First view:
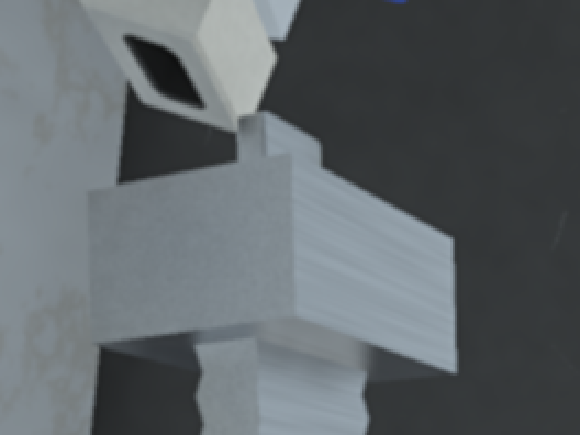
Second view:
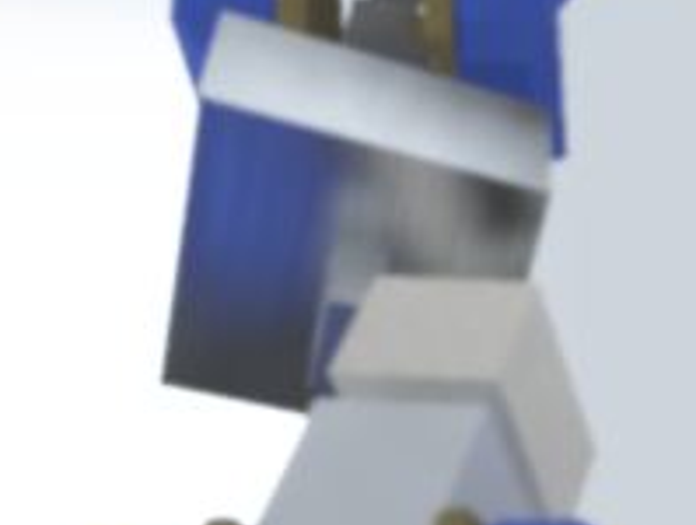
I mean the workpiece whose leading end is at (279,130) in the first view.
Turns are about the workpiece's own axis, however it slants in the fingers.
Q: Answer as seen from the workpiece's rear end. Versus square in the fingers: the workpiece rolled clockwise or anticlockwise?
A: anticlockwise
